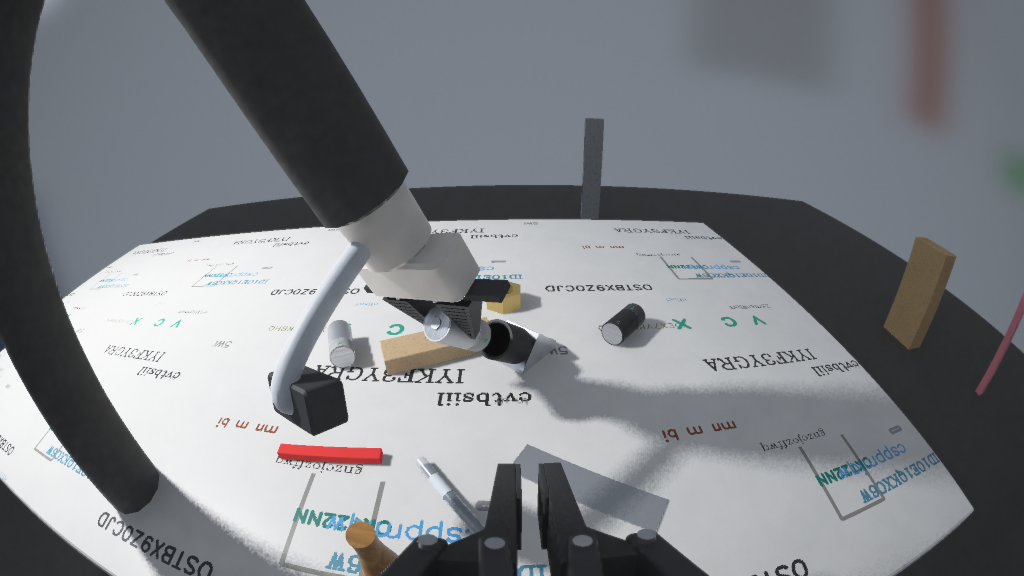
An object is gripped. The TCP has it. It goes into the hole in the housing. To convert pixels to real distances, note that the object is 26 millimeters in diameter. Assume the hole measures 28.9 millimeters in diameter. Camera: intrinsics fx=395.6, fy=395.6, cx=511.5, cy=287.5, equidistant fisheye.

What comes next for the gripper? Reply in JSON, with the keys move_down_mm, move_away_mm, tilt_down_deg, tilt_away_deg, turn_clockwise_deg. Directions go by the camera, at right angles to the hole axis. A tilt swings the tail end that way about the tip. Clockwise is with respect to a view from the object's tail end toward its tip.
{"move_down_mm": -0.8, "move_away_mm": 0.1, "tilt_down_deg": 0, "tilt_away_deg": 0, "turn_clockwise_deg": 0}
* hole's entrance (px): (494, 339)
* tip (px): (477, 335)
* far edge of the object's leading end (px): (465, 331)
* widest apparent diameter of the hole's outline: 34 px
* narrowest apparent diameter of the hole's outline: 28 px
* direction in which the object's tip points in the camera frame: [0.50, 0.26, 0.83]
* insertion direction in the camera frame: [0.50, 0.26, 0.83]
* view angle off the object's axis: 36 deg
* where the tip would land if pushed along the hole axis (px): (494, 340)
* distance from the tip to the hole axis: 0.8 mm
